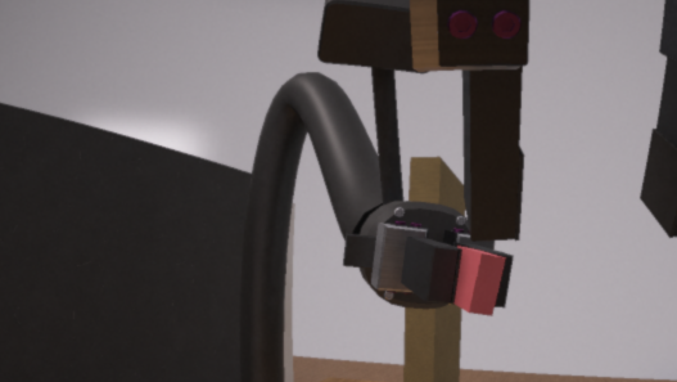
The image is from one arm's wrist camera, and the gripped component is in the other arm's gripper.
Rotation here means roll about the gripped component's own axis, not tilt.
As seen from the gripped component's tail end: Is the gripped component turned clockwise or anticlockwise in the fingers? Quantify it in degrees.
Anticlockwise, 4 deg
